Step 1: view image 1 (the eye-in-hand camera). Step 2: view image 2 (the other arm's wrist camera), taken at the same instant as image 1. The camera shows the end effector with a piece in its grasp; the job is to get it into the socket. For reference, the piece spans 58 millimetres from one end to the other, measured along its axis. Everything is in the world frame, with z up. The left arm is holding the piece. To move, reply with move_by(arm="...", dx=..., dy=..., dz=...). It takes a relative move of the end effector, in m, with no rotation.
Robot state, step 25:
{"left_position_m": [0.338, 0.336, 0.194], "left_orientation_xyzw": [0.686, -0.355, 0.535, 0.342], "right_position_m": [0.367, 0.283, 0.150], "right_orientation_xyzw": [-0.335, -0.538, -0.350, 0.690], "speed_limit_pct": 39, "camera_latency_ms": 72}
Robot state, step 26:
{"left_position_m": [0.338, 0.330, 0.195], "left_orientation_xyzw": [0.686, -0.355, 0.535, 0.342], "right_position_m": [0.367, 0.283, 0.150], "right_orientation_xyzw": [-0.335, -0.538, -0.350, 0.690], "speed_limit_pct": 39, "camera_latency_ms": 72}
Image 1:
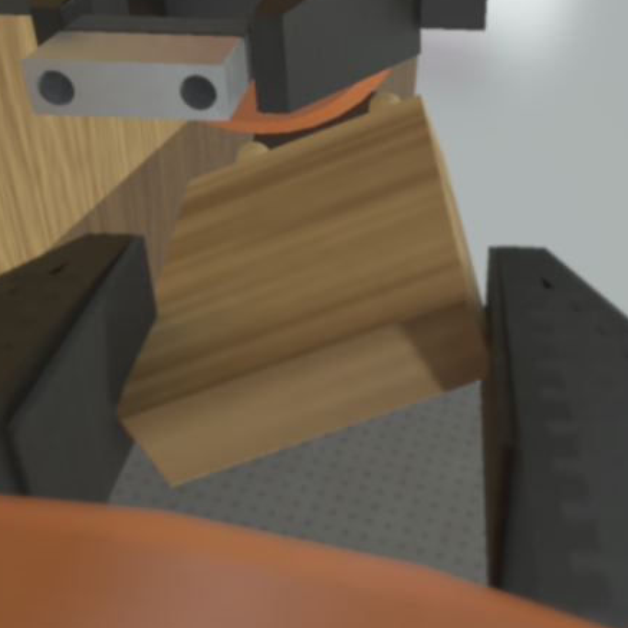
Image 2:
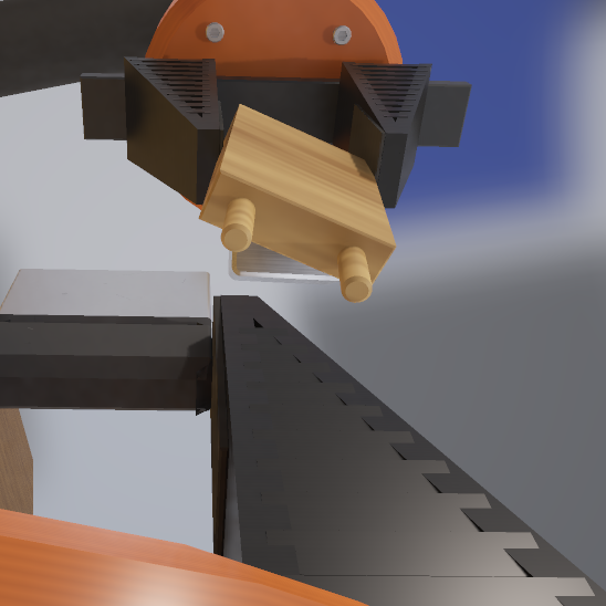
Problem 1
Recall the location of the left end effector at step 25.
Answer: [0.338, 0.336, 0.194]

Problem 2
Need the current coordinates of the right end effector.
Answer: [0.367, 0.283, 0.150]
